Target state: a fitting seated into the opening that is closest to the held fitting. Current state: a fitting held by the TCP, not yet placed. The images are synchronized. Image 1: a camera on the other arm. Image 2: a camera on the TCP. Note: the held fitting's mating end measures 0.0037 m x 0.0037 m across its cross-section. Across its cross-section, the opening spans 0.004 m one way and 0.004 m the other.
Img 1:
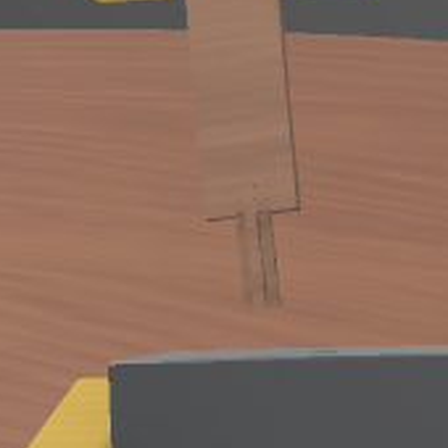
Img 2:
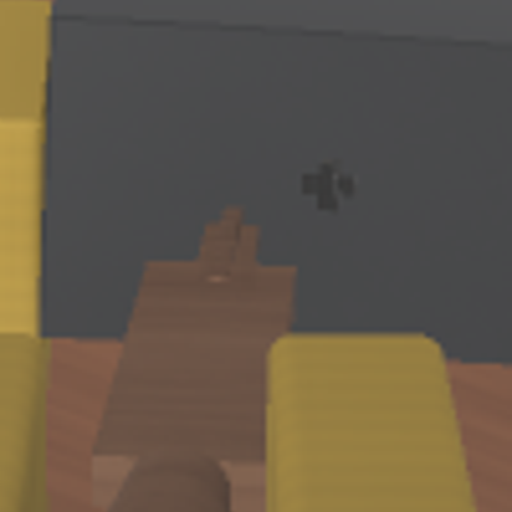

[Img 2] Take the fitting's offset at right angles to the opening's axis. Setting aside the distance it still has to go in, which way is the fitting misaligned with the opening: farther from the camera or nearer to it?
Farther

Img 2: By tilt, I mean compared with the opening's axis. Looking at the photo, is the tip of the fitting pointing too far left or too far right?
It's pointing too far right.

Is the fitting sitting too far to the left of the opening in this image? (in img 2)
Yes

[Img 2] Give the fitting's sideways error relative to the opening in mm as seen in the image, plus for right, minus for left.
-7.1 mm

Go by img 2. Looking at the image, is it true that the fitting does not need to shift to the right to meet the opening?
No
